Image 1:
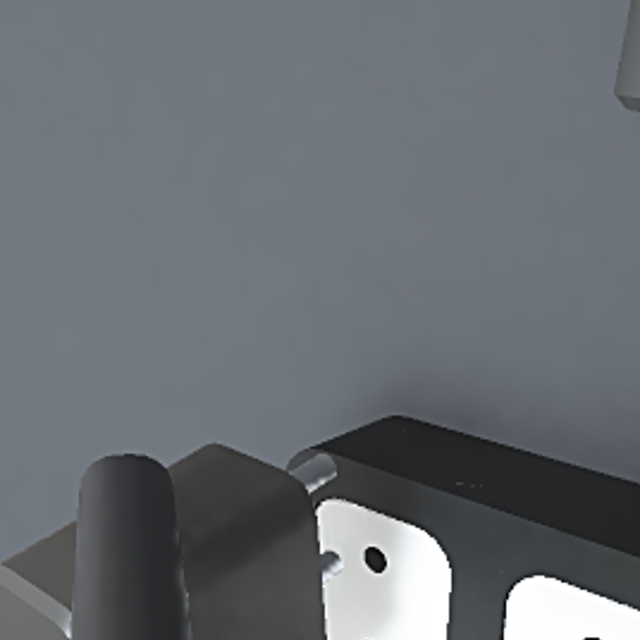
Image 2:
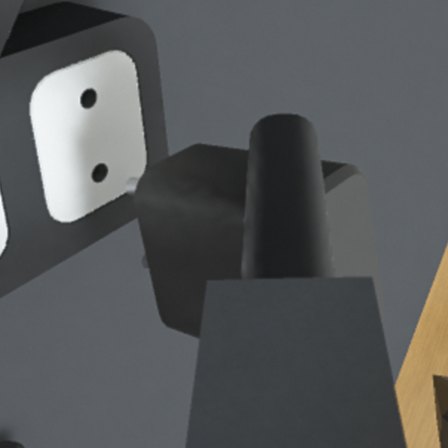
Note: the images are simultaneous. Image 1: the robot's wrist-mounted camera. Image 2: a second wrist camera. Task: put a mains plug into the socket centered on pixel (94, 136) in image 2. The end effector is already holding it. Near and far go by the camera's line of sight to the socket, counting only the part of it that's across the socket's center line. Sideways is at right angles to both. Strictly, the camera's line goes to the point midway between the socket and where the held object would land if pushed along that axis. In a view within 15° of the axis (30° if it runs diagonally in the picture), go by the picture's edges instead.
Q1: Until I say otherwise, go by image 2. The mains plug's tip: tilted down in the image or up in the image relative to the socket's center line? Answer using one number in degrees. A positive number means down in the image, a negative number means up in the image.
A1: +8
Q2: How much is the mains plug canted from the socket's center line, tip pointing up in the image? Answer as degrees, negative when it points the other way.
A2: -8
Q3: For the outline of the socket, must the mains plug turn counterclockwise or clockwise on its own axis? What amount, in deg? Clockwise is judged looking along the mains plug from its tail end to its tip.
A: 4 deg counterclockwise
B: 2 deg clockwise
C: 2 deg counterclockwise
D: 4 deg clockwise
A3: C
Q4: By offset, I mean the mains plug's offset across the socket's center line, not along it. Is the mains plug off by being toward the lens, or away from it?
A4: Away from the lens, 16 mm.
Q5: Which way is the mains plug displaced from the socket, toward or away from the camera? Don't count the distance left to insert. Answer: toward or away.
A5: away
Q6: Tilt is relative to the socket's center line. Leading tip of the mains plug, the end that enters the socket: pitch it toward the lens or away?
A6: Toward the lens
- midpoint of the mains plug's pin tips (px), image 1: (331, 513)
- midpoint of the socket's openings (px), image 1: (372, 607)
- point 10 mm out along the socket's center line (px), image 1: (336, 628)
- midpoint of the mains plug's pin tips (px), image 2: (139, 223)
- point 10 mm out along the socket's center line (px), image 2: (123, 147)
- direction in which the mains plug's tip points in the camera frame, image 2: [-0.77, -0.05, 0.63]
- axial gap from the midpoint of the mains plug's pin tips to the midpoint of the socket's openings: 9 mm
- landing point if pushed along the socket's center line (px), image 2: (113, 210)
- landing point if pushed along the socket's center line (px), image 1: (367, 496)
